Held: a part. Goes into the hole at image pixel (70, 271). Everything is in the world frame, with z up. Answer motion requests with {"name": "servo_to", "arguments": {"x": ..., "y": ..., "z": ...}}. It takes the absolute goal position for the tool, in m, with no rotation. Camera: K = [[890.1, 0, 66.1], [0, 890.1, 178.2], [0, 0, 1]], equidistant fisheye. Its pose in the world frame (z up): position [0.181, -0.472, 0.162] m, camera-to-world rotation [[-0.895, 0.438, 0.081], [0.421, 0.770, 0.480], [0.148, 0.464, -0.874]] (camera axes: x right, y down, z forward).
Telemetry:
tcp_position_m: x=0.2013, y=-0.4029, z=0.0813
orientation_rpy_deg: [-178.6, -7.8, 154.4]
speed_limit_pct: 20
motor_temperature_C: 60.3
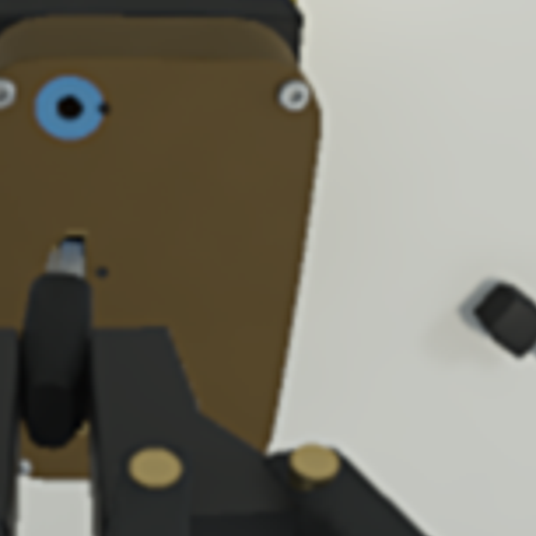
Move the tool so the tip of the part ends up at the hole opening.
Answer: {"name": "servo_to", "arguments": {"x": 0.2031, "y": -0.3894, "z": 0.0591}}
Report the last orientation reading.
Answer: [-178.6, -7.8, 154.4]
